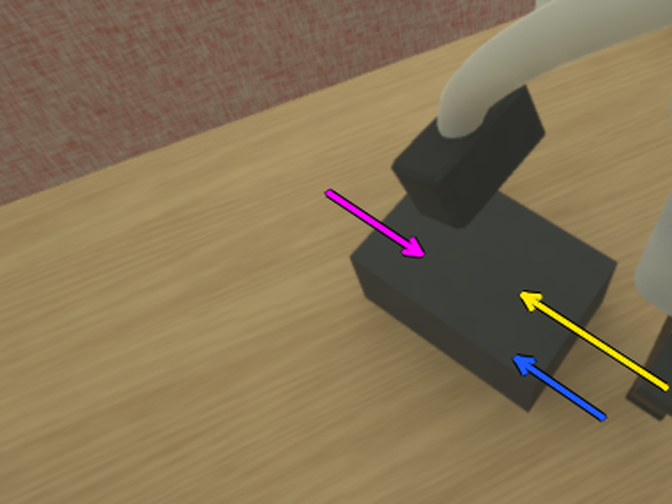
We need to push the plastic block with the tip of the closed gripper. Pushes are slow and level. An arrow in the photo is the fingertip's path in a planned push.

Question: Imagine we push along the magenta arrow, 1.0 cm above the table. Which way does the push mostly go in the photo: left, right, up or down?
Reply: right

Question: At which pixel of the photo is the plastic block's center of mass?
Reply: (483, 281)

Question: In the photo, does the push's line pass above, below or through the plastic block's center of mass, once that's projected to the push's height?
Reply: Through it

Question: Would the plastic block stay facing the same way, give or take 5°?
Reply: Yes.
